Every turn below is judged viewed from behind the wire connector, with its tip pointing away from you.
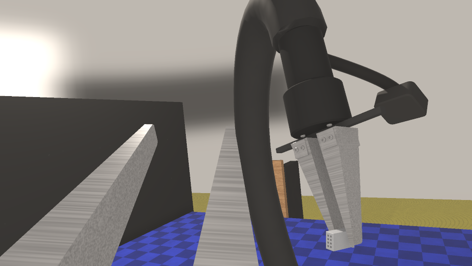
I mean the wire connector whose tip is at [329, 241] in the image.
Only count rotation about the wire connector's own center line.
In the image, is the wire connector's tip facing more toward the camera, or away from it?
toward

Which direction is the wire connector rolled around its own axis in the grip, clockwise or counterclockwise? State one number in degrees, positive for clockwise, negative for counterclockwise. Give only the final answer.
-16.6

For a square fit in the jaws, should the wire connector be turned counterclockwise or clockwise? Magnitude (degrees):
clockwise, 16.6 deg
